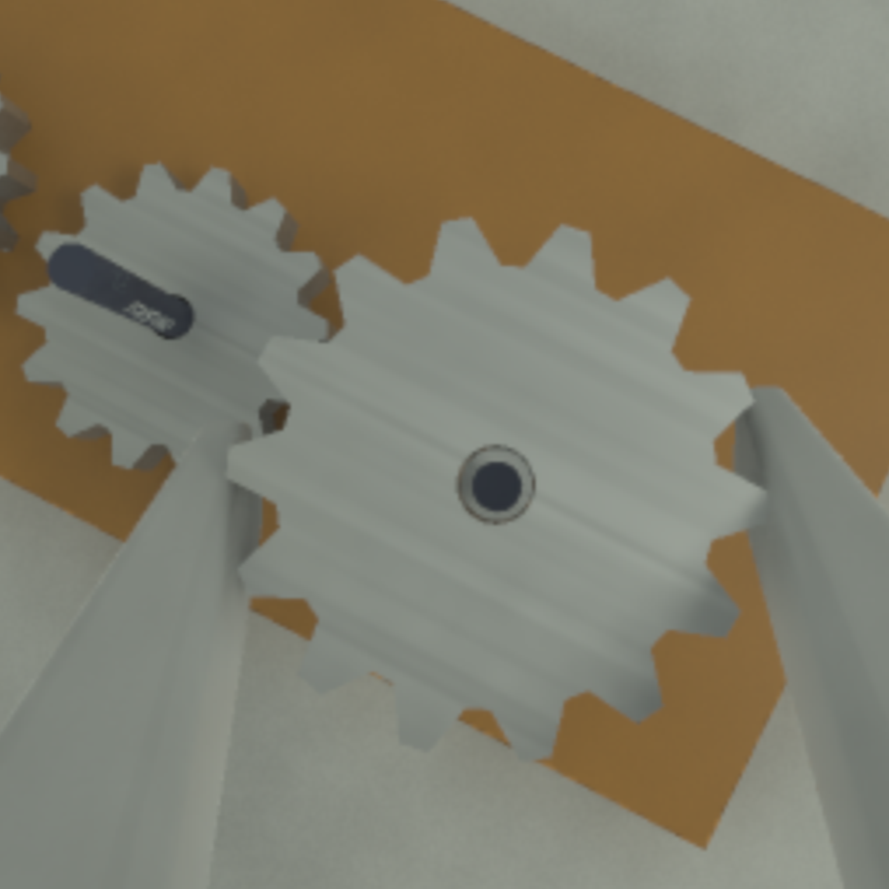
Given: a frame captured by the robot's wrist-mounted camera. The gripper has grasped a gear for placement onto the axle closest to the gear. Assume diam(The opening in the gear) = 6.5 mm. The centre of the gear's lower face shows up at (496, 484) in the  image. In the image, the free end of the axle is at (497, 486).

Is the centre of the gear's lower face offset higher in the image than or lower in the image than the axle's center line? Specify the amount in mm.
0 mm
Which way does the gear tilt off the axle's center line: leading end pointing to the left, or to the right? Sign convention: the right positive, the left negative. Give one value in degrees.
0.0
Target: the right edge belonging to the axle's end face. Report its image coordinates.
(522, 486)
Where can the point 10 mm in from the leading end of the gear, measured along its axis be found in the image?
(496, 484)
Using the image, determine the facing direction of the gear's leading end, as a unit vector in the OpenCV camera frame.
[0.03, 0.10, 0.99]
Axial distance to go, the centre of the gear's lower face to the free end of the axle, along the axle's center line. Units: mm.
Unclear when looking along the axis: about 17 to 35 mm. A look from the side would help.
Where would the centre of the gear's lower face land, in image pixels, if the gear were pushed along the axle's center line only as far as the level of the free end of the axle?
(497, 484)
